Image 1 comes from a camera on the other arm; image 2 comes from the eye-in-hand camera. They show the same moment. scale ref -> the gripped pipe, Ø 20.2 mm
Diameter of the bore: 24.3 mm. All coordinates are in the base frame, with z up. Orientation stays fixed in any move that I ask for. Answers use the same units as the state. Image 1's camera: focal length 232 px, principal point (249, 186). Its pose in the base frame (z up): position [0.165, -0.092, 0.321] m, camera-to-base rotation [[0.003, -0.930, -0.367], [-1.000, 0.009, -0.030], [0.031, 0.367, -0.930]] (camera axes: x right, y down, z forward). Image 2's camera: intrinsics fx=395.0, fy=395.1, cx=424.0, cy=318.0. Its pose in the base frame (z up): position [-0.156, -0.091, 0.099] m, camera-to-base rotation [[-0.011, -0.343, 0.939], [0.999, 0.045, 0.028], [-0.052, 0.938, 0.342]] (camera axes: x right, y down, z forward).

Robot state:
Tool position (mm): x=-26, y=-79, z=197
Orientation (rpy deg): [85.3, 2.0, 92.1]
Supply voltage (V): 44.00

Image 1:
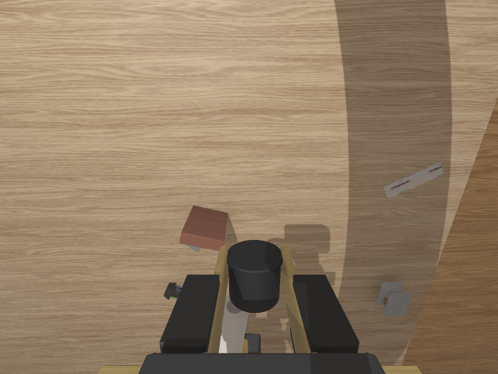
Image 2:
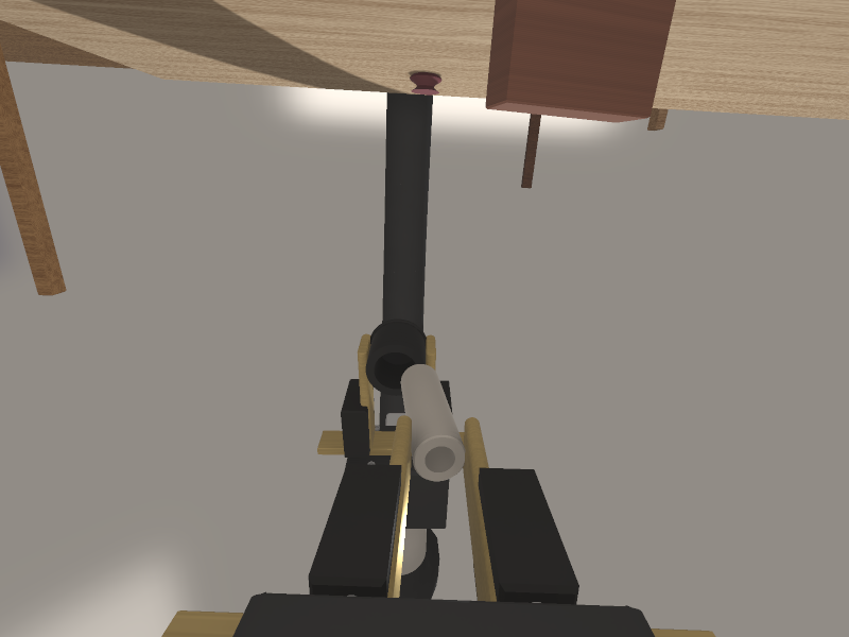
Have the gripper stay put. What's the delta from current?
x=0, y=0, z=0
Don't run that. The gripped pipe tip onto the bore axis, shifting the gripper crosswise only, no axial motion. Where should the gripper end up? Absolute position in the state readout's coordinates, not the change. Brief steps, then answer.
Now at x=-26, y=-79, z=197
Move by x=0, y=-13, z=2
x: -26 + 0 = -26
y: -79 - 13 = -92
z: 197 + 2 = 199
Answer: x=-26, y=-92, z=199
